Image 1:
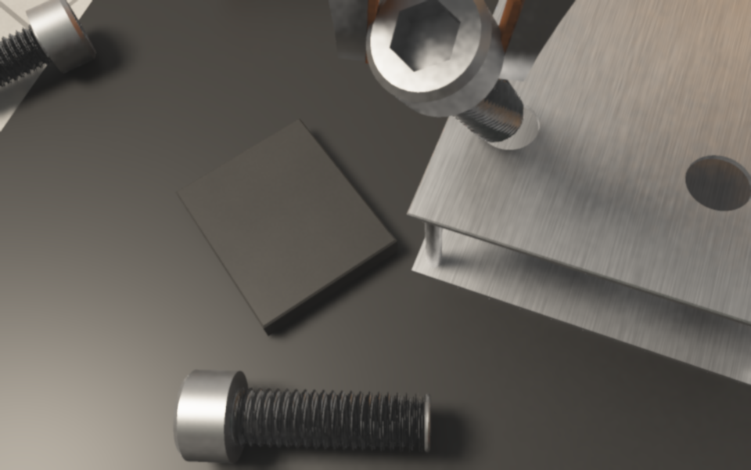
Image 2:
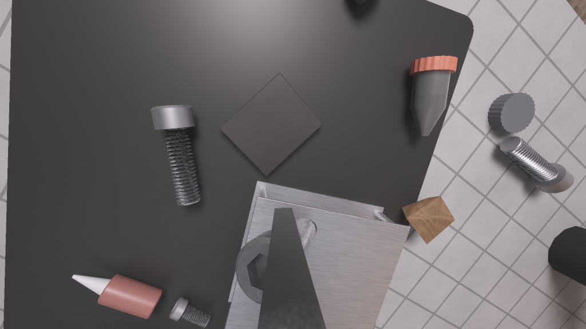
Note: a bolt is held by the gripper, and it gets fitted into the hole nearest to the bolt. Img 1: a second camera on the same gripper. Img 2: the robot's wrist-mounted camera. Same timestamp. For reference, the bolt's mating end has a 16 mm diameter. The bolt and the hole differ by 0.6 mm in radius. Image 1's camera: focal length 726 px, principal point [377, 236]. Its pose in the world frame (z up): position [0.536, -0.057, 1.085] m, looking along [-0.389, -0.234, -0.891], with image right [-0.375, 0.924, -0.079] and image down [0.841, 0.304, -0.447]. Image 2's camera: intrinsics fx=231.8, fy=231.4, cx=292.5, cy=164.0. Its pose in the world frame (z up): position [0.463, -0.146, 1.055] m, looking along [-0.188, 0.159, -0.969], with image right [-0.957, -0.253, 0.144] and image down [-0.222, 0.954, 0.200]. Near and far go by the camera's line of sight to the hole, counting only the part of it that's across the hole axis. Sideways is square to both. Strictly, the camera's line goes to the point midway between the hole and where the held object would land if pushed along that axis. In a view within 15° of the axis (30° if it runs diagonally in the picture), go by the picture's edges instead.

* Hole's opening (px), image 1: [508, 124]
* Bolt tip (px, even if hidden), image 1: [496, 114]
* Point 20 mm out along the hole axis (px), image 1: [515, 78]
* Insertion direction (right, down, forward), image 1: [0.08, 0.45, 0.89]
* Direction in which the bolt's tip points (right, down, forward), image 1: [0.35, 0.07, 0.93]
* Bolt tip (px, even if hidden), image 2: [303, 230]
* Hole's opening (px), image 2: [304, 230]
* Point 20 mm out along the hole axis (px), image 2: [311, 246]
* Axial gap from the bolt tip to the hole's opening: 6.4 mm
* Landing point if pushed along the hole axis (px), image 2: [302, 225]
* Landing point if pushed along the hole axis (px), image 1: [494, 128]
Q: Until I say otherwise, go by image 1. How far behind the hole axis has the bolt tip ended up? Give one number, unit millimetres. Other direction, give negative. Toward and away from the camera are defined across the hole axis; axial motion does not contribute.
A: -1.9
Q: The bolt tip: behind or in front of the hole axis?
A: In front
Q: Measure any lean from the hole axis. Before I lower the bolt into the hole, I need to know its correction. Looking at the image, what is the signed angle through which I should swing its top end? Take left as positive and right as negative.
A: -12°
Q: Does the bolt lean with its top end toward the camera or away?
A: toward
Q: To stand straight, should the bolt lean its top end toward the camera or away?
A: away
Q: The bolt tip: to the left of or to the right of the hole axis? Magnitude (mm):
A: 3.7 mm left
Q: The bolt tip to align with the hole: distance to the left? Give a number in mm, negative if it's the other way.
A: -3.7
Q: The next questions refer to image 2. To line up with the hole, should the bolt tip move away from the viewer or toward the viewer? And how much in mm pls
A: 4.2 mm away
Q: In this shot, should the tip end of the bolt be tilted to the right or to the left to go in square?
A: It should be tilted to the left.
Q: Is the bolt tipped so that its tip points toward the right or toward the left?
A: Its tip points toward the right.
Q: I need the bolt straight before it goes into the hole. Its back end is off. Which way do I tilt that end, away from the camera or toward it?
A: Away from the camera.
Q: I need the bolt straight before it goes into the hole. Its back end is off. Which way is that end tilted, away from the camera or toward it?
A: Toward the camera.
